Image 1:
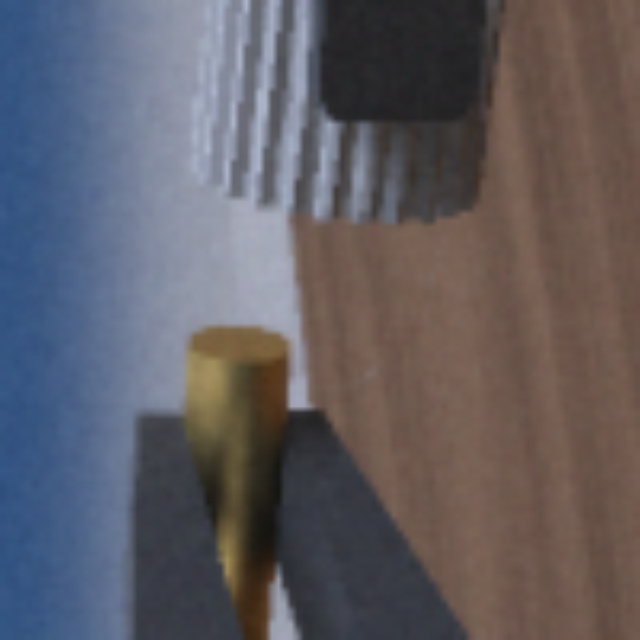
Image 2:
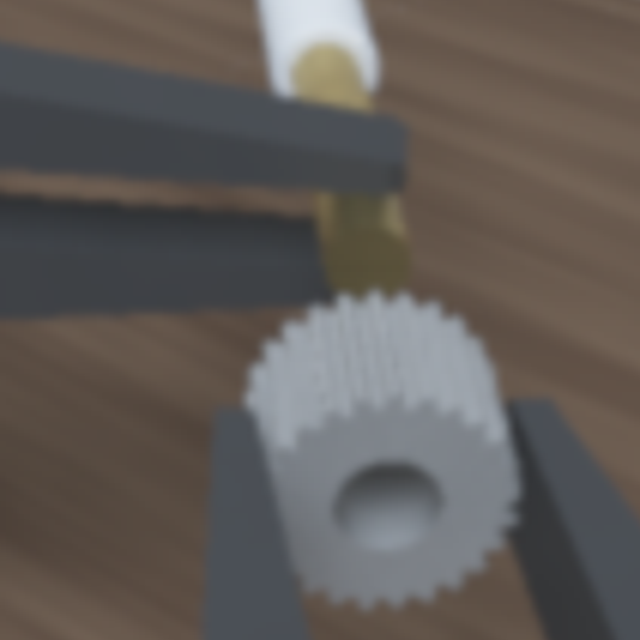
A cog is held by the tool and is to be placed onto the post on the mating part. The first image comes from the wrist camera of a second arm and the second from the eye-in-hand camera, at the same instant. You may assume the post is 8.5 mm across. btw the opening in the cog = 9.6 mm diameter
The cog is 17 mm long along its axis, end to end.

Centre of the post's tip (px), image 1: [239, 343]
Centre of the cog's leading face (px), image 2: [370, 398]
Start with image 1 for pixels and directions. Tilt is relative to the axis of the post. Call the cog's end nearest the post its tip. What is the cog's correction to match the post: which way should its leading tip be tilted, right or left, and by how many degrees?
Right, 3.5 degrees
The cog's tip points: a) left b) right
a
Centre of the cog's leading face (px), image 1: [334, 180]
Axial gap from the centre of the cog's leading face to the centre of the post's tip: 14.0 mm
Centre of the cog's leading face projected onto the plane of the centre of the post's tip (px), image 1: [322, 345]
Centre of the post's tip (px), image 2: [368, 265]
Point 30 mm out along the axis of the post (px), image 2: [403, 426]
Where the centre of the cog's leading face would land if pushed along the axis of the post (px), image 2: [356, 326]
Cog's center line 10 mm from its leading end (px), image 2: [380, 461]
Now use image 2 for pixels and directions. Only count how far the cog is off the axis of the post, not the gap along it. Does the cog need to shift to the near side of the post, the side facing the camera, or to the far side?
near
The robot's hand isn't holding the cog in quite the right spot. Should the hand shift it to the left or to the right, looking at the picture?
It should shift it to the right.
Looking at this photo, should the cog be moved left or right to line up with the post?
It should be moved right.
